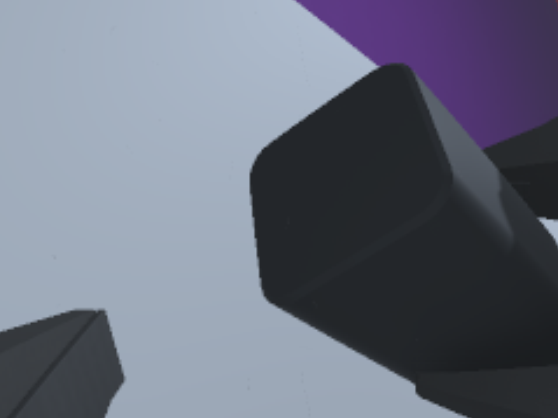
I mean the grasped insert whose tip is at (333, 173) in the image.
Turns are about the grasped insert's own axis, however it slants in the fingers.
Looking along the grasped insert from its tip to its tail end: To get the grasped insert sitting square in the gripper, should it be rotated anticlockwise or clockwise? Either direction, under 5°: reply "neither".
Clockwise

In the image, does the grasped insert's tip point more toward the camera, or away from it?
Toward

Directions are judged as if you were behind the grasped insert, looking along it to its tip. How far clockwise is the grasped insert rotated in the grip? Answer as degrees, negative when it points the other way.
19

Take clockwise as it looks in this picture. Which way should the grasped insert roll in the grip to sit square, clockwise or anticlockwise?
Clockwise
